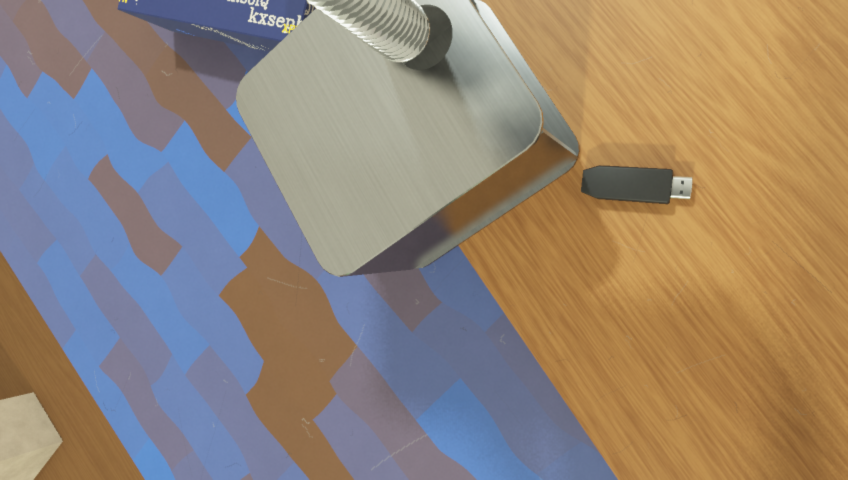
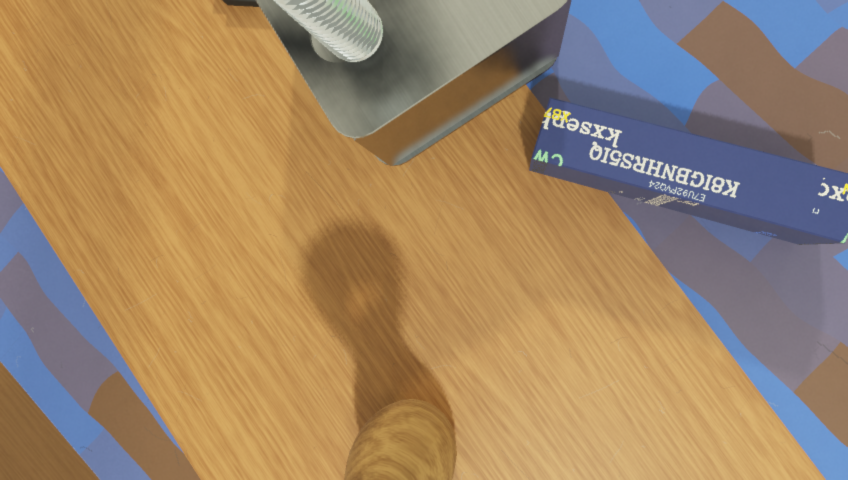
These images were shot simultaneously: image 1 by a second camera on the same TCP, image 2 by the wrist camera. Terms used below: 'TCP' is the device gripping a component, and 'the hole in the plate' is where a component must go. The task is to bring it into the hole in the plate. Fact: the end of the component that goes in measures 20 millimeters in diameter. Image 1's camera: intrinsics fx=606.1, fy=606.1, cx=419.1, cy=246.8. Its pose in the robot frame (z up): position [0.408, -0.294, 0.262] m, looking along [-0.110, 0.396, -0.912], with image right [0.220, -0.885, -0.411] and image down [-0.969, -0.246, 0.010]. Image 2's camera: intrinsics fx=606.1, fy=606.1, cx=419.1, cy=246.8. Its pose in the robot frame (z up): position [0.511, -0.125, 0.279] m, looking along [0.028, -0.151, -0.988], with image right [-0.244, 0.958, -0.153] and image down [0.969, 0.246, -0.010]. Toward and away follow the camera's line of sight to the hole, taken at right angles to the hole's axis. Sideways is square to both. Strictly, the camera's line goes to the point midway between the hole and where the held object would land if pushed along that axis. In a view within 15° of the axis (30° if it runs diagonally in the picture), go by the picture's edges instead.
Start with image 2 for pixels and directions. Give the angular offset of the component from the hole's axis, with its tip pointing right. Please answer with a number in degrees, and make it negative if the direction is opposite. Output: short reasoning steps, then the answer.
Tip at (355, 33)
20 mm back along its center line: (335, 11)
If it were straight, that would be at (338, 10)
The difference has a component of 3.7 px left
At about 3.2 px/mm, that's 3.7 / 3.2 = 1.2 mm
Its back end leans asin(1.2 / 20) = 3° that way, so its tip points right
Answer: 3
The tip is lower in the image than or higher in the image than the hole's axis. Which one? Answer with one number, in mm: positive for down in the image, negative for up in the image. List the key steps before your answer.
Tip at (355, 33), hole at (338, 31)
Gap along the axis ≈ 1.6 mm
Pushed straight in, it lands at (356, 35)
Its miss has a component of 4.7 px down in the image
Scale that way ≈ 2.94 px/mm
Offset = 4.7 / 2.94 = 1.6 mm
Answer: 1.6
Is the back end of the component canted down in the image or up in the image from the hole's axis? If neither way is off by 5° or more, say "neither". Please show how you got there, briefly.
Tip at (355, 33)
20 mm back along its center line: (335, 11)
If it were straight, that would be at (338, 10)
The difference has a component of 1.2 px down in the image
At about 3.28 px/mm, that's 1.2 / 3.28 = 0.4 mm
Its back end leans asin(0.4 / 20) = 1° that way, so its tip points up in the image
Answer: neither
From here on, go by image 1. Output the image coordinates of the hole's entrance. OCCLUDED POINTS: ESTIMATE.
(422, 37)
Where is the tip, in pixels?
(402, 33)
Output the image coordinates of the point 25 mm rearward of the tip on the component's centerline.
(369, 4)
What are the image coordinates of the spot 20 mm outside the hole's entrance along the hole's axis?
(395, 16)
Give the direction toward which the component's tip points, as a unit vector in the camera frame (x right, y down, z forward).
[0.36, 0.01, 0.93]
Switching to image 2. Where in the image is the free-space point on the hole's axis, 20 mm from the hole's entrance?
(320, 8)
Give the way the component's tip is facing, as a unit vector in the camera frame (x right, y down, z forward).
[0.21, -0.01, 0.98]
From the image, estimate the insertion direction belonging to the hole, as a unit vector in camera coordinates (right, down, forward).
[0.15, 0.01, 0.99]
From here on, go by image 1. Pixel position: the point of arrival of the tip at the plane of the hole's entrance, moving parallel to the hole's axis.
(405, 35)
